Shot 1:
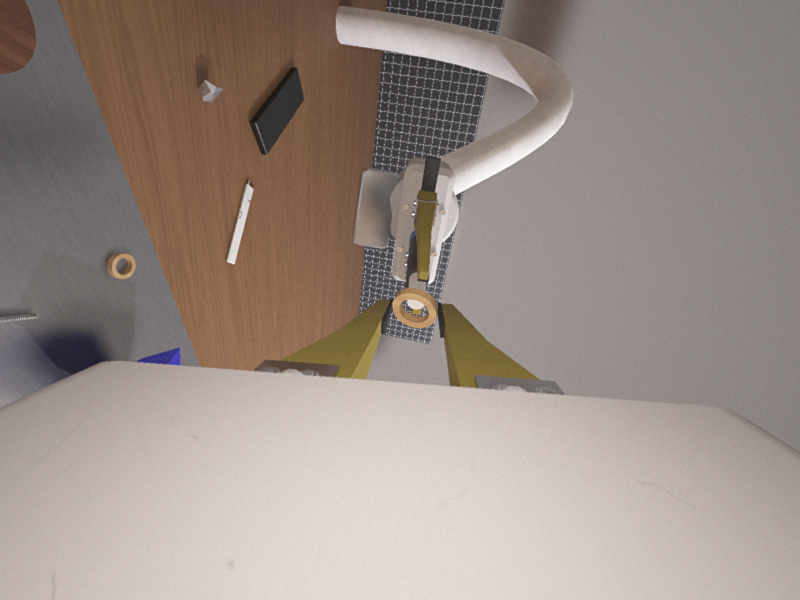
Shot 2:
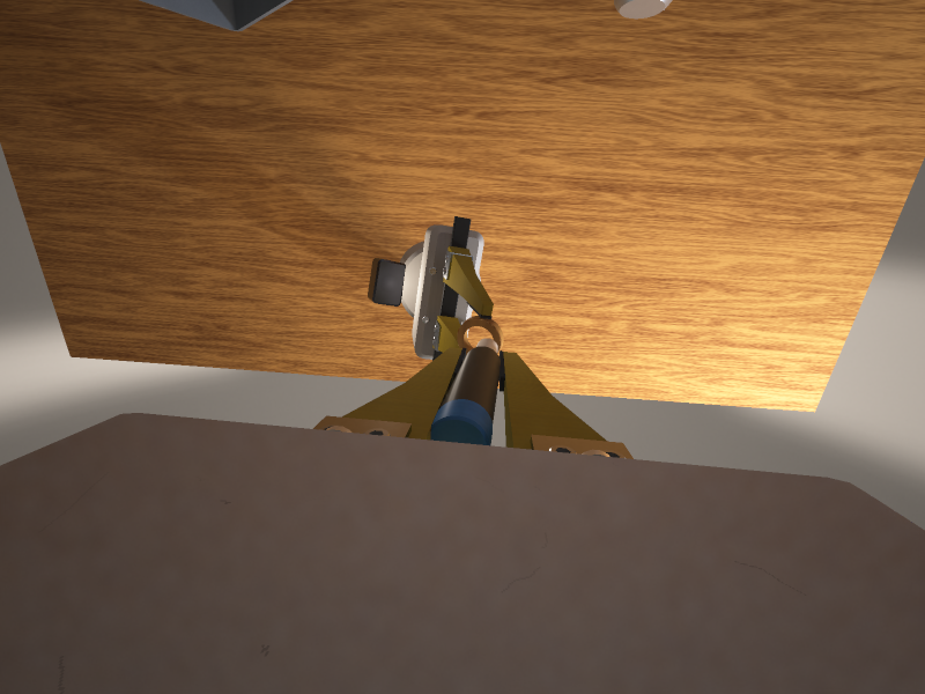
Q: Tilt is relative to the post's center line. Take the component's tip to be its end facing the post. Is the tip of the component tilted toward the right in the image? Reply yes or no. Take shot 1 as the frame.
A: yes
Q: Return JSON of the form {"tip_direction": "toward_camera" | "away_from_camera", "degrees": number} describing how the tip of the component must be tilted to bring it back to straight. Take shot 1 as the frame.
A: {"tip_direction": "away_from_camera", "degrees": 10}
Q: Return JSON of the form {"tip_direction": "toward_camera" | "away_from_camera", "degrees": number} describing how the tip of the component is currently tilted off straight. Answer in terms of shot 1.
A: {"tip_direction": "toward_camera", "degrees": 10}
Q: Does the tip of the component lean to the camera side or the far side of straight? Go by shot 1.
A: It leans to the camera side, by 10°.
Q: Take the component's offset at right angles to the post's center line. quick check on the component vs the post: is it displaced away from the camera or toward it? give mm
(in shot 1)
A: toward the camera, 4.7 mm
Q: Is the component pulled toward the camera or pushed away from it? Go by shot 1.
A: pulled
